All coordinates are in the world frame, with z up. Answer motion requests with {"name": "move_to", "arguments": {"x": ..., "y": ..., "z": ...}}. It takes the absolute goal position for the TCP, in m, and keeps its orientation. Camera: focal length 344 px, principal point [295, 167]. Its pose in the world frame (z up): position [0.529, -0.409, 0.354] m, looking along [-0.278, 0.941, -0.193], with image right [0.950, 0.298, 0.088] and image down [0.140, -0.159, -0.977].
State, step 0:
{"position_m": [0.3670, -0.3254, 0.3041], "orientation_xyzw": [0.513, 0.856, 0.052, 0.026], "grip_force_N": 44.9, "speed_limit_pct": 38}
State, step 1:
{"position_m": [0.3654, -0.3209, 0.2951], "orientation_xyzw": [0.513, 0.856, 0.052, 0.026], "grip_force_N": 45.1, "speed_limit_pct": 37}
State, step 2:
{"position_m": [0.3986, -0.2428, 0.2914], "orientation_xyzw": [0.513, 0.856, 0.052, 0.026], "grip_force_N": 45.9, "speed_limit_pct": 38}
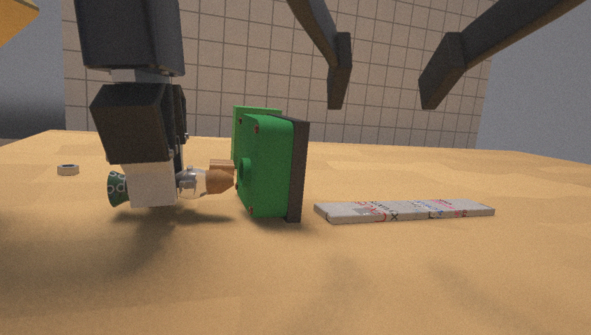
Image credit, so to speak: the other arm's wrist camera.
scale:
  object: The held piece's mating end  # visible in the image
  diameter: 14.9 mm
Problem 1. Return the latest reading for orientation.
[0.513, 0.856, 0.052, 0.026]

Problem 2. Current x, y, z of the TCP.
[0.3986, -0.2428, 0.2914]

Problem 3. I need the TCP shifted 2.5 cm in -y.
{"name": "move_to", "arguments": {"x": 0.3986, "y": -0.2678, "z": 0.2914}}

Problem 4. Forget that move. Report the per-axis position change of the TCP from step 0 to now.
[0.0316, 0.0826, -0.0127]
